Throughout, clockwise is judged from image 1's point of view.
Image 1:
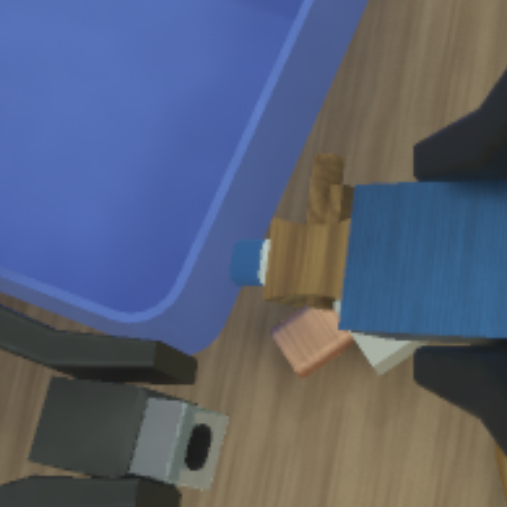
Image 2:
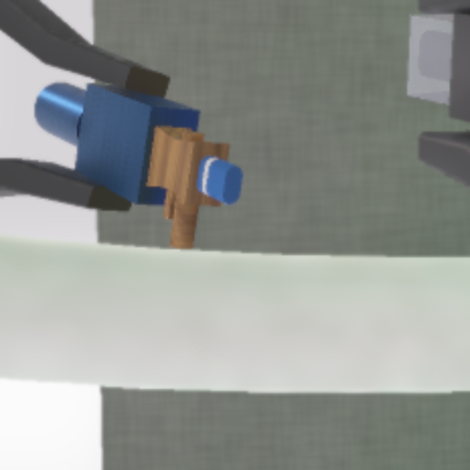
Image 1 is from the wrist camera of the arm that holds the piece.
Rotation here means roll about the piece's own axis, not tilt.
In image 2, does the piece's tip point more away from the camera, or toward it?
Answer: Toward
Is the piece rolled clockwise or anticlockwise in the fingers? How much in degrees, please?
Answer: Clockwise, 10°
